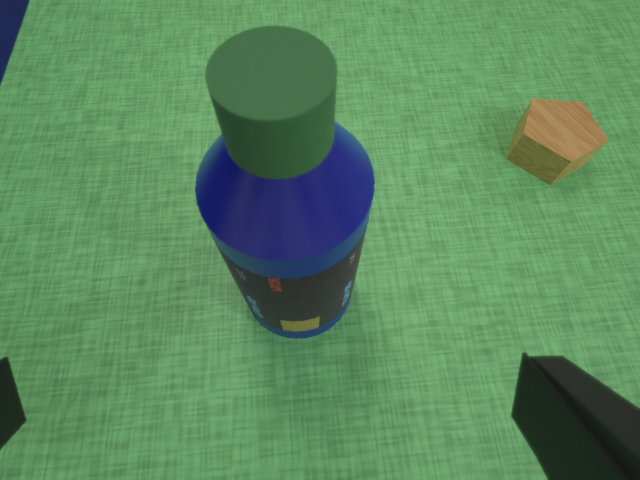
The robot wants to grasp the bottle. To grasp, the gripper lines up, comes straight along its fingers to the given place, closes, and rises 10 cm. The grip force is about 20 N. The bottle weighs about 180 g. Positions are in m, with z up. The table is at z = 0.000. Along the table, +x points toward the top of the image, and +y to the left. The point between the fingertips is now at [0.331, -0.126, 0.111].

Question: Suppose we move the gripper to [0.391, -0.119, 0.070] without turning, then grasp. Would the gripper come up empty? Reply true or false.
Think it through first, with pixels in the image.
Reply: Open fingertips: [131, 221] and [412, 219]
Their height above the table: 0.070 m
Way in: clear.
The fingers overlap it by 0.037 m from their tips.
Width at the pads: 0.053 m
Once gripped, the pads press on it head-on.
Weight: about 180 g
Center of mass: [292, 235]
The pads can hold that.
Answer: false

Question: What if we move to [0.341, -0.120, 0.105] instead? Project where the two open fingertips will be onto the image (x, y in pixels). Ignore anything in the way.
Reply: [23, 344] and [467, 340]

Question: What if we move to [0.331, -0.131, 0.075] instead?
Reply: [121, 404] and [478, 400]

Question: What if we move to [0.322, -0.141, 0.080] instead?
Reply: [146, 436] and [528, 433]

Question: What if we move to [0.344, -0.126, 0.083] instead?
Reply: [101, 351] and [461, 348]

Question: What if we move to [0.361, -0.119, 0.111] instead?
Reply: [30, 249] and [457, 246]

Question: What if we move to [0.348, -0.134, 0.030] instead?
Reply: [188, 364] and [439, 362]
